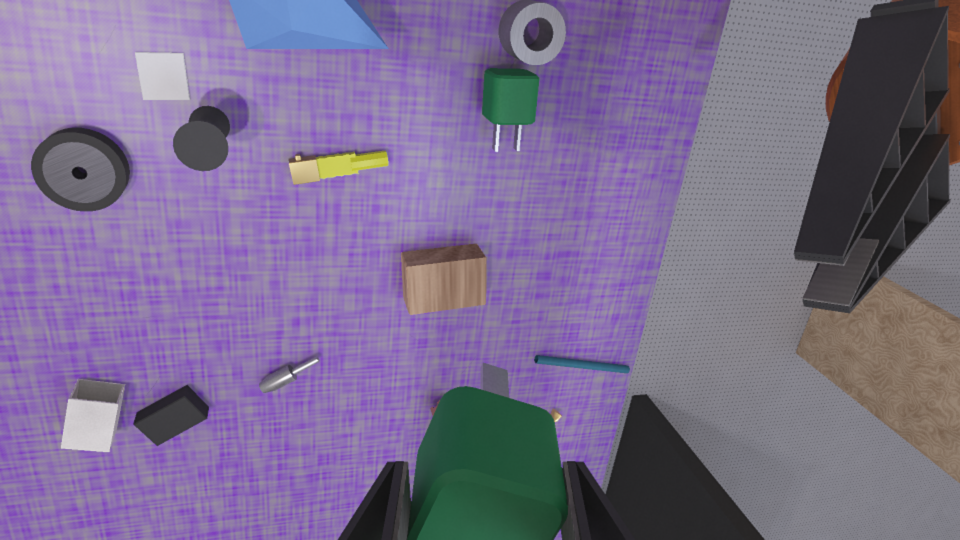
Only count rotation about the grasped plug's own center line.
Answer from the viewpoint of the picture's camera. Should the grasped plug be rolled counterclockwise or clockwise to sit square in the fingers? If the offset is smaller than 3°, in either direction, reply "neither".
counterclockwise
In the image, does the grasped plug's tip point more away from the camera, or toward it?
away
